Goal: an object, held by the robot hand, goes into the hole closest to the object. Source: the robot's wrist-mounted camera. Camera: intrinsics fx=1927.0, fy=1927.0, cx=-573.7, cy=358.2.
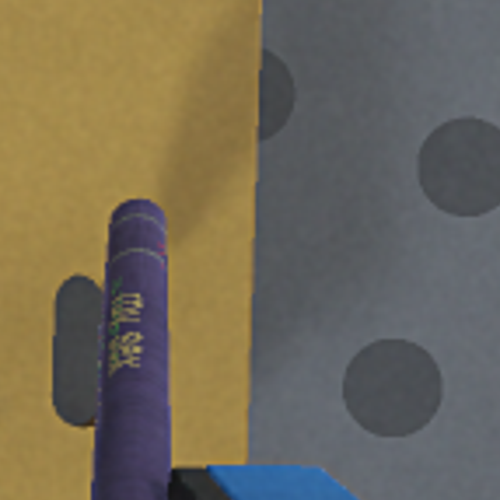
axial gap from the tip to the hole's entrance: 6.3 mm
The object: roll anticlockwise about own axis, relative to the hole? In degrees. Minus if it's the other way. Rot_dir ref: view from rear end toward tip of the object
1
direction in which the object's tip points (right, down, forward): [0.32, -0.40, 0.86]
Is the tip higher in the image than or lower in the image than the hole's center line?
higher
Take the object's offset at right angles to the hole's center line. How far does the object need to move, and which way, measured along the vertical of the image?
5.5 mm toward the bottom
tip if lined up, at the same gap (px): [115, 350]
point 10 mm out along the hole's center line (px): [134, 350]
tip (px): [133, 268]
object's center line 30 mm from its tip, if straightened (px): [334, 246]
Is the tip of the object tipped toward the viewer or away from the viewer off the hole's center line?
away
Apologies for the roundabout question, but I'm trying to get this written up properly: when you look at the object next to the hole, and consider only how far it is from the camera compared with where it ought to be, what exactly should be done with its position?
Move it closer to the camera
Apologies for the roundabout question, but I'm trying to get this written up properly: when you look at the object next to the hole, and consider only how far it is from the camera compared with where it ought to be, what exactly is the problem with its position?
It's too far from the camera
